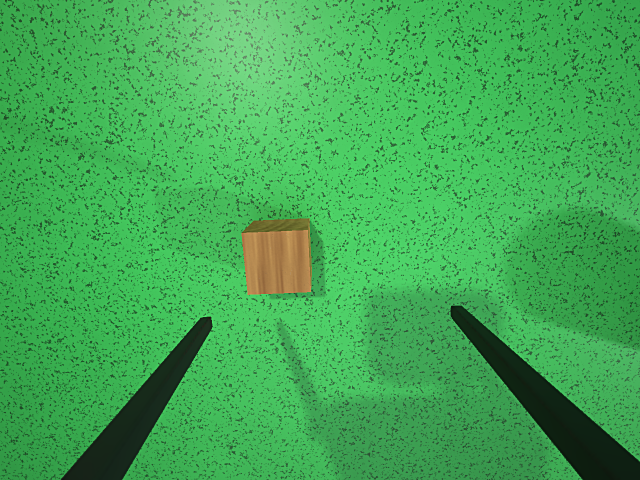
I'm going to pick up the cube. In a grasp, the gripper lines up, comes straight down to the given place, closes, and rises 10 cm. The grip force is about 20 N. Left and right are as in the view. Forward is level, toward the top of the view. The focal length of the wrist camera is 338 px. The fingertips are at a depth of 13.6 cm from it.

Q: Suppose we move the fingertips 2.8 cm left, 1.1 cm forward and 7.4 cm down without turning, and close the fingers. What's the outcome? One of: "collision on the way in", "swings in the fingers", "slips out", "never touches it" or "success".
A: success

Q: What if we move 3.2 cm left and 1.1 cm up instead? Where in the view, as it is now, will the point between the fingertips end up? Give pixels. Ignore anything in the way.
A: (244, 330)

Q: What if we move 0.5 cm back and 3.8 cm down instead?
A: (328, 291)

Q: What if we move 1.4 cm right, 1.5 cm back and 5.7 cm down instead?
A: (351, 294)

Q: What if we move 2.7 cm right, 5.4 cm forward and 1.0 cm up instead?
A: (414, 181)

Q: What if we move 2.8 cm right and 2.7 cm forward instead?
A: (405, 252)

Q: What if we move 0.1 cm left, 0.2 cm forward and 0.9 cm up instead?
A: (329, 323)

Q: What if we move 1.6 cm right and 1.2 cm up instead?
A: (374, 330)
